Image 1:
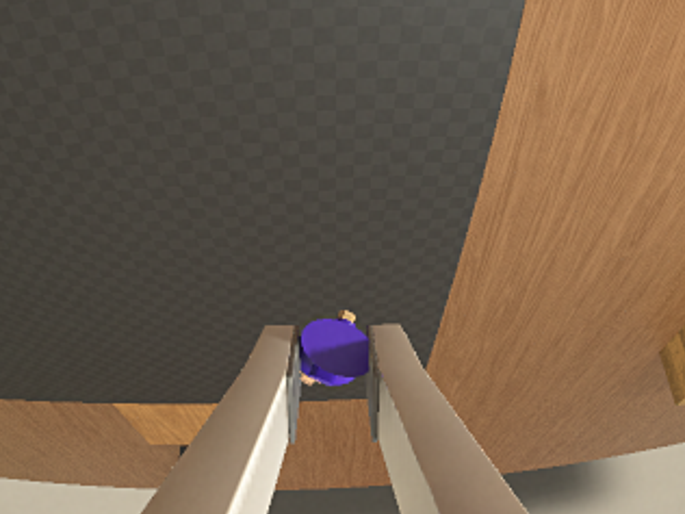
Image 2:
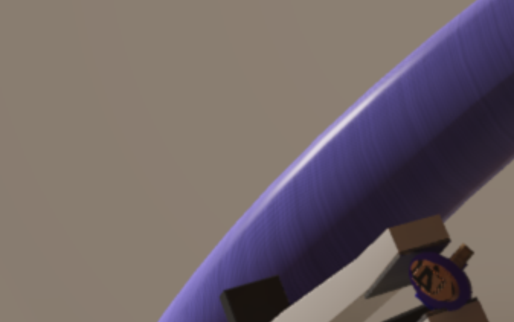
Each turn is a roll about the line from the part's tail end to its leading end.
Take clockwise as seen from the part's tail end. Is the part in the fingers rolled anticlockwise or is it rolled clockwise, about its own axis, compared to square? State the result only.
Clockwise
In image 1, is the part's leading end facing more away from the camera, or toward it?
Away
